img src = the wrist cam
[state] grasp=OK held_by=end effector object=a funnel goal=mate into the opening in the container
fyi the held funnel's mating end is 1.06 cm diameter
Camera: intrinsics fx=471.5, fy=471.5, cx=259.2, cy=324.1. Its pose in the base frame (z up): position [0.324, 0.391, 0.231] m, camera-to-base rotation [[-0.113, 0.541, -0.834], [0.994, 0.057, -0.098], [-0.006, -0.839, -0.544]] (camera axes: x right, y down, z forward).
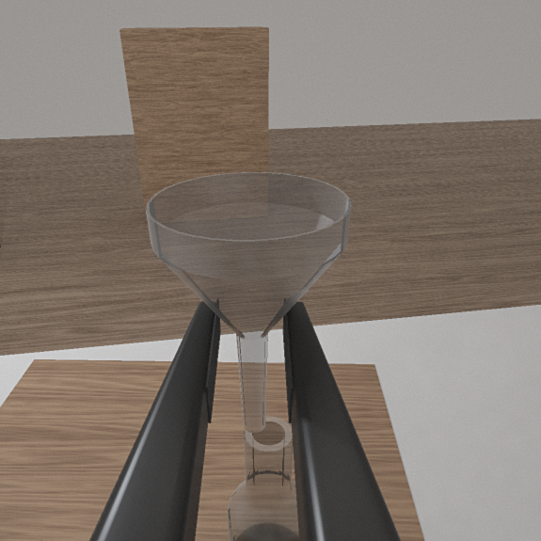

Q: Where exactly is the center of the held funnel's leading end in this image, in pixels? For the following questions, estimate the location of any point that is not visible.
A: (254, 424)
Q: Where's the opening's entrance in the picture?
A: (268, 433)
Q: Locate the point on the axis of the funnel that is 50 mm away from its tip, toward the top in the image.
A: (251, 313)
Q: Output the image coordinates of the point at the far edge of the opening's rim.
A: (268, 421)
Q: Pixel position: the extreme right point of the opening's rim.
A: (285, 432)
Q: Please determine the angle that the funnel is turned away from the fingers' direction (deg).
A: 93°
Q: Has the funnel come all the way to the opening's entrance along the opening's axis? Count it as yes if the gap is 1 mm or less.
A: no
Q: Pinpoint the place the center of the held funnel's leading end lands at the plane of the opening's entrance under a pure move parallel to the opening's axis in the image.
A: (254, 448)
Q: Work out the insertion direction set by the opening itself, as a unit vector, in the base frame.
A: [0.00, 0.00, -1.00]
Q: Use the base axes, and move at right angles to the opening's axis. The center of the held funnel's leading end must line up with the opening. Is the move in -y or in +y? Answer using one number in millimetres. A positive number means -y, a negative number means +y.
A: -4.6
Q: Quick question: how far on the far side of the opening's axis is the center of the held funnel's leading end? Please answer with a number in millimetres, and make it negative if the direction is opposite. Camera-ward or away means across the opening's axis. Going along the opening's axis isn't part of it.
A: -8.3
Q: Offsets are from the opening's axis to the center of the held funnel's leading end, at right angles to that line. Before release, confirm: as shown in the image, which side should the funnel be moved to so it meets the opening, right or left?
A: Right
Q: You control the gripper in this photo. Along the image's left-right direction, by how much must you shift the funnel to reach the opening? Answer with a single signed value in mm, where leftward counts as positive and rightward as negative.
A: -5.6 mm
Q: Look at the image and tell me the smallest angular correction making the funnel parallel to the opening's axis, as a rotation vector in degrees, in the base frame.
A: [0, -1, 0]
